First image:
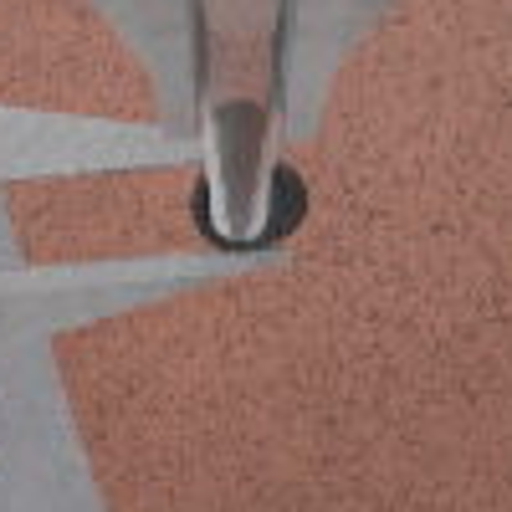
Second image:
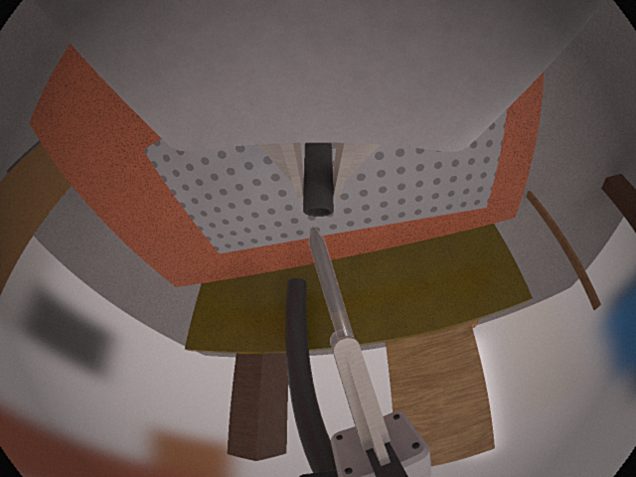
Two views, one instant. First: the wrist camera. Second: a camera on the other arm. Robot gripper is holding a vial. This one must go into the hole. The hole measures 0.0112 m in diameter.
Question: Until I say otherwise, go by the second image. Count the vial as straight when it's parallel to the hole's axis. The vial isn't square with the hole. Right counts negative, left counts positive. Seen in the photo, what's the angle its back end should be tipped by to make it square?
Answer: 17°

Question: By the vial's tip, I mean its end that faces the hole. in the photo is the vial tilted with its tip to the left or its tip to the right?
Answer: left

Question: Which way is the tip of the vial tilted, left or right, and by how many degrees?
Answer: Left, 17 degrees

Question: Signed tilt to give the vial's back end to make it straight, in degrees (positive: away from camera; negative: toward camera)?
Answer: -9°

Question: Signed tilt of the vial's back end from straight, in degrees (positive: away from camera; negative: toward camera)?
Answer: +9°

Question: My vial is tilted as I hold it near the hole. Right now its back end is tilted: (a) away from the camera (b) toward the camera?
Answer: a

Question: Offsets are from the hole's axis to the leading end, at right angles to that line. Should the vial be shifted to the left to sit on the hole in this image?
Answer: No

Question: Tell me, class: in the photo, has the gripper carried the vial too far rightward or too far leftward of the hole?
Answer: It has carried it too far leftward.
